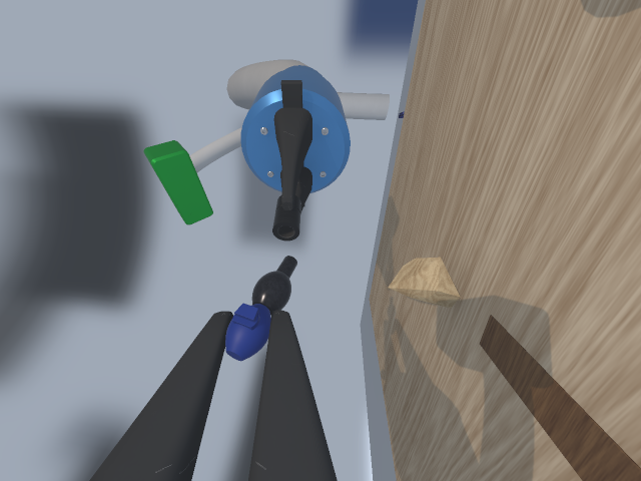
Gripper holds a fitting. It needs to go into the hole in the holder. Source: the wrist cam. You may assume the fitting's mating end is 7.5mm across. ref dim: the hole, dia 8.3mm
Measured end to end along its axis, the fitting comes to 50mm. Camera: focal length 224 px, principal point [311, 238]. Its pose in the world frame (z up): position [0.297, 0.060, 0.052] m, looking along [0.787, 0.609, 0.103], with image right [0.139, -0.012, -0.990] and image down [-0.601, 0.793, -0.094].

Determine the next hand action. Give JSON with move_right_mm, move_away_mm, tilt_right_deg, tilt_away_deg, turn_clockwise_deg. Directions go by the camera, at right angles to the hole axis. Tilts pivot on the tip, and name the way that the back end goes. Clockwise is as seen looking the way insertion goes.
{"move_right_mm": -4.0, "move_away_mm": -10.4, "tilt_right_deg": 21, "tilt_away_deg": 4, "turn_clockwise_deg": 0}

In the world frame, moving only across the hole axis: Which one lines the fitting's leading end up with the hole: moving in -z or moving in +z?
+z

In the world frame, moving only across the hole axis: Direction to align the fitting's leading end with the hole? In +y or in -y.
-y

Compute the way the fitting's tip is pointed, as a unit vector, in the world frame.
[0.98, -0.06, -0.21]

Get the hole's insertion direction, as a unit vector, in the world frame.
[0.97, -0.18, 0.14]
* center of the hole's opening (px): [286, 232]
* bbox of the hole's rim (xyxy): [277, 226, 294, 237]
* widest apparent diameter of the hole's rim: 16 px
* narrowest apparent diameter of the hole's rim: 11 px
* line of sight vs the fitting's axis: 52°
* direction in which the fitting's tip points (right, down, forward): [0.34, -0.61, 0.71]
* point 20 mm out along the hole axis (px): [282, 264]
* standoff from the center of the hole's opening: 10.2 mm
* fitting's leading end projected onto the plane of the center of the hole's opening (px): [292, 245]
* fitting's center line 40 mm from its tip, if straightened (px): [284, 342]
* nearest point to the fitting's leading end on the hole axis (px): [284, 247]
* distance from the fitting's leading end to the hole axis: 11.1 mm
